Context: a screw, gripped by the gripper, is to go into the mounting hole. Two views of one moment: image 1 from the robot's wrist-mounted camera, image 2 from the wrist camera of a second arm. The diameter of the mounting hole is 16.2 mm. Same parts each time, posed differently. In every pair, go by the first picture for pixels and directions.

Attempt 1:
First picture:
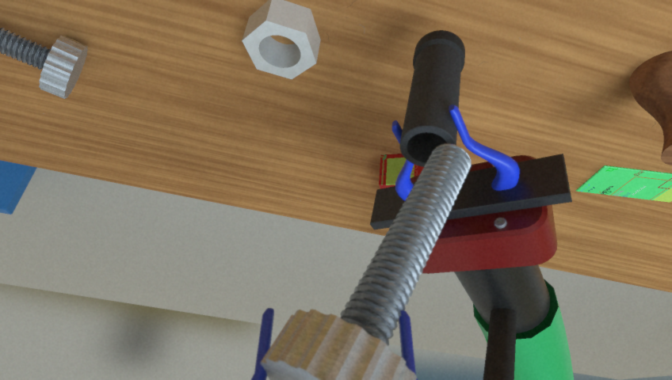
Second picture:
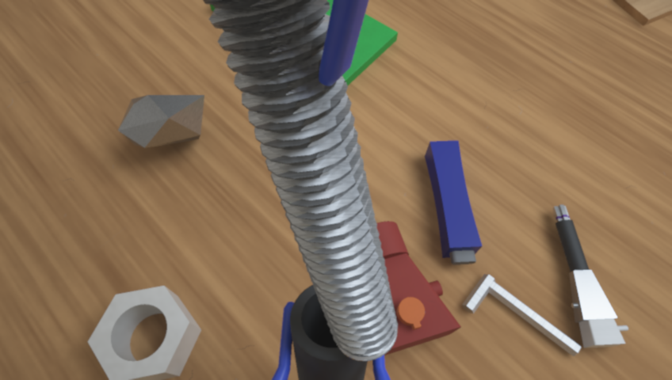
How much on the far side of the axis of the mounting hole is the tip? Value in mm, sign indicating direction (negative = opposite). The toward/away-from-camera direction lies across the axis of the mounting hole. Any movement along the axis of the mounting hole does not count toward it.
1.7

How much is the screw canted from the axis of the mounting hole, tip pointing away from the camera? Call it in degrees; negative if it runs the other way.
3

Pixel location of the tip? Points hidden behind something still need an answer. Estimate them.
(451, 158)

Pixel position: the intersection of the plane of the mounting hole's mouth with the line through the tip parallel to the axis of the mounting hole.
(452, 153)

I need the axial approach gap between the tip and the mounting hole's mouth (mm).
3.4

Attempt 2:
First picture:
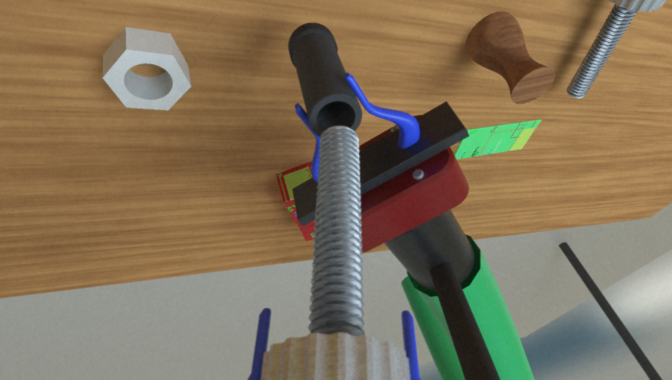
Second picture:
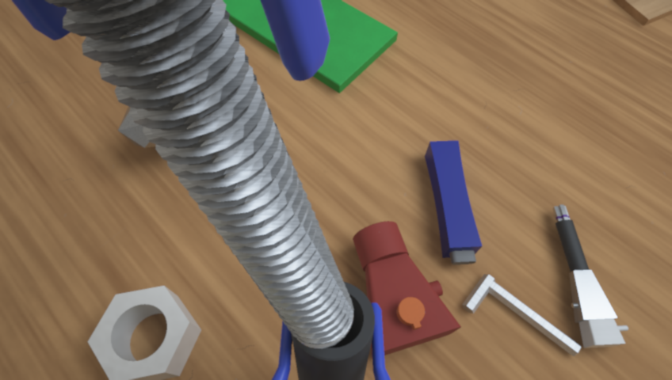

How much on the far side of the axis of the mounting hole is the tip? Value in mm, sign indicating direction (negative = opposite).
4.4

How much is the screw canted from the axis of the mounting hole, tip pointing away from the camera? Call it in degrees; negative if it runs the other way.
-4

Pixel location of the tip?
(339, 139)

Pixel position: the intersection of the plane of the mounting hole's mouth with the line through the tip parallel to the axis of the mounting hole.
(335, 128)

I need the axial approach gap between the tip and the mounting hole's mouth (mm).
8.3
